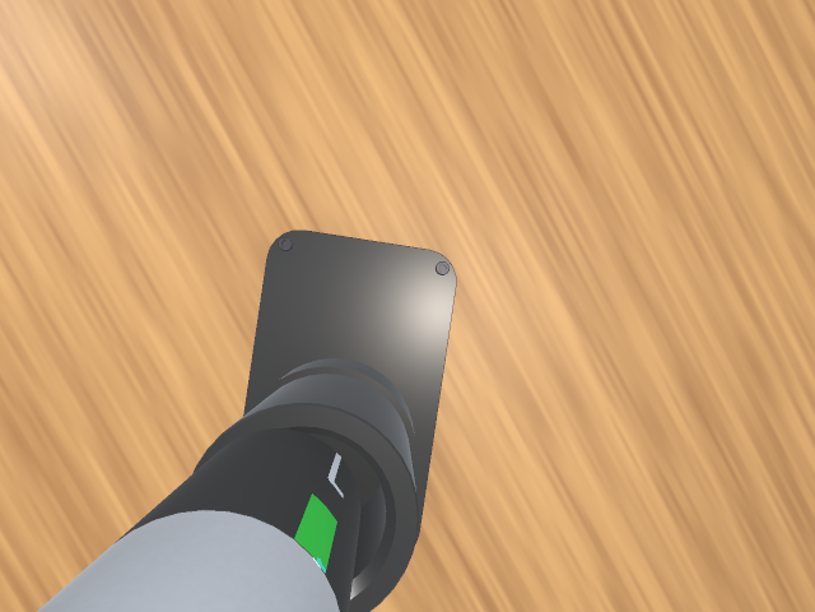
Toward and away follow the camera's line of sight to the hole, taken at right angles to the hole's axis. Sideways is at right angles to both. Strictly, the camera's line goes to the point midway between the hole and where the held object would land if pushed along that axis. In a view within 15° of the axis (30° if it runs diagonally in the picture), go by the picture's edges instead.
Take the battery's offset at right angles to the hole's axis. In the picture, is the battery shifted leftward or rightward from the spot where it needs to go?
It's shifted leftward.
